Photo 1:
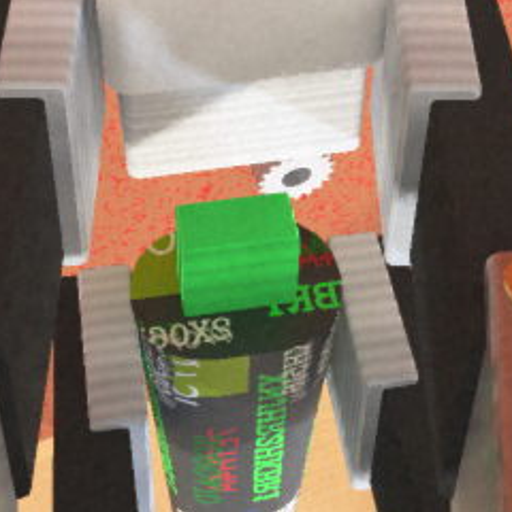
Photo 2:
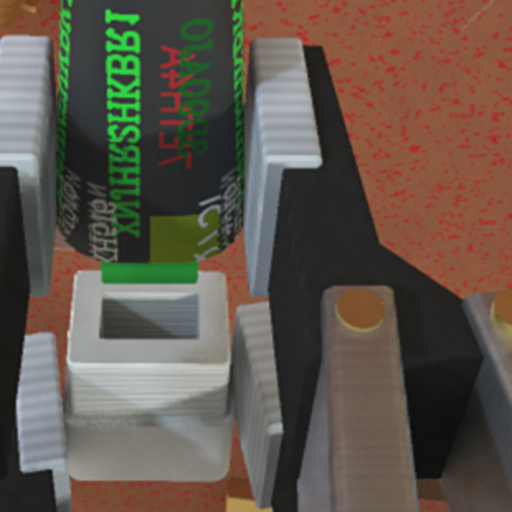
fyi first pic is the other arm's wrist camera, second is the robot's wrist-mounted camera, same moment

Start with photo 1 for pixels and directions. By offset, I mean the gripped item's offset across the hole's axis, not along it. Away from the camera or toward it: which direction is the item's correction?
Away from the camera.

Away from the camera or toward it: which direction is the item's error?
Toward the camera.
